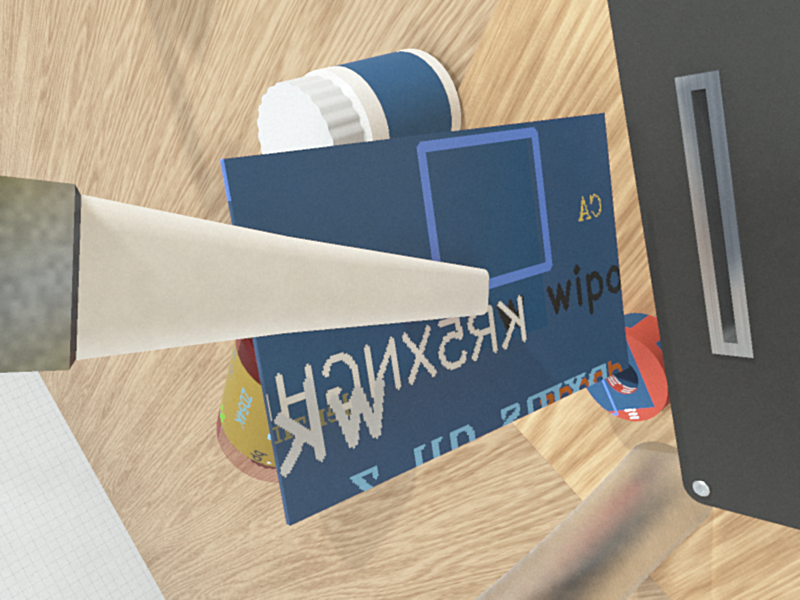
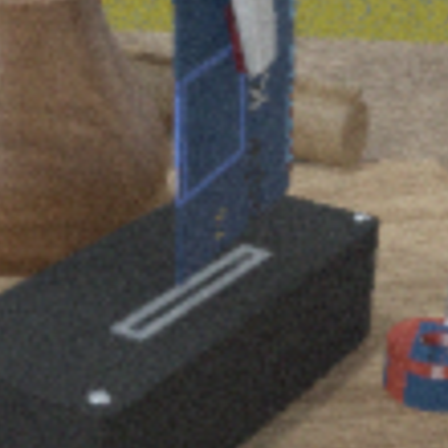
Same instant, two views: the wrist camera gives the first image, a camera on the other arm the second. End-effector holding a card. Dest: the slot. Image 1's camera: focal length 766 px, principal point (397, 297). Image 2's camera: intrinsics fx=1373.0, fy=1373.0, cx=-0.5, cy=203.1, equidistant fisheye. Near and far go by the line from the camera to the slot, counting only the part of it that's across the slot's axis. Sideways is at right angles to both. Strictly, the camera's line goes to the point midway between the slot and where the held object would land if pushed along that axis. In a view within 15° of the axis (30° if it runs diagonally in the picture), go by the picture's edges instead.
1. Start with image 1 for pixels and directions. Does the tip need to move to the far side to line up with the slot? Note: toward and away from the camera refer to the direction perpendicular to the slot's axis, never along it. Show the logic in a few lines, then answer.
Image 1: tip at (616, 243), slot at (715, 222)
Image 2: tip at (238, 233), slot at (196, 289)
Let g be the gap along the axis, d the offset away from image 1's camera, and s the offset downward in image 1
s ≈ -7.2 mm
In image 1 it looks 18.0 mm out along the axis: 0.51 g + 0.86 d + 0.03 s = 18.0
In image 2 it looks 13.7 mm out along the axis: 0.9 g - 0.02 d + 0.43 s = 13.7
Solving: g = 18.9 mm, d = 10.0 mm
So: no
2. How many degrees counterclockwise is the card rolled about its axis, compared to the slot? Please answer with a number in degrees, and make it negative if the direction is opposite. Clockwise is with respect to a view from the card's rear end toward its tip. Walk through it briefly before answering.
Across its tip, its midline runs from (604, 119) to (627, 360)
Matched to the slot, that would run from (606, 119) to (625, 360)
So it's rolled about 1° counterclockwise
So: 1
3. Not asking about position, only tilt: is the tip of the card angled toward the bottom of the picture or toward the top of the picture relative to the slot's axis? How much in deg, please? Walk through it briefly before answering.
Tip at (616, 243)
50 mm back along its center line: (441, 295)
If it were straight, that would be at (458, 337)
The difference has a component of 44.1 px toward the top of the picture
At about 5.87 px/mm, that's 44.1 / 5.87 = 7.5 mm
Its rear end leans asin(7.5 / 50) = 9° that way, so its tip points toward the bottom of the picture
So: 9° down
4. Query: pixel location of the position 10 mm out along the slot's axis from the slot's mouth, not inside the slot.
(692, 237)
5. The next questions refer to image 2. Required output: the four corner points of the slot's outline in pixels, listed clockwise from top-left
(127, 328), (247, 251), (257, 254), (138, 332)
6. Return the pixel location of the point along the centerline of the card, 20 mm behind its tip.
(239, 160)
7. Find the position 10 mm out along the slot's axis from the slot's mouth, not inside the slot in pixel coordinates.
(197, 252)
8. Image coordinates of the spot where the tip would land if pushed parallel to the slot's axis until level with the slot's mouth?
(234, 304)
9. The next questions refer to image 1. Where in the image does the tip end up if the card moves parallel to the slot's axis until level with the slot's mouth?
(661, 216)
